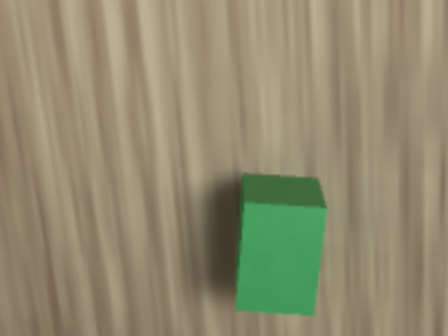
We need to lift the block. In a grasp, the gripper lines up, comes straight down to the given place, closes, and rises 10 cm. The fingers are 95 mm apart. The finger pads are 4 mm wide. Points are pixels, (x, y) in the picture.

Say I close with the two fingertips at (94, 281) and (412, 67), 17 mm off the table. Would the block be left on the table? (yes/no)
yes
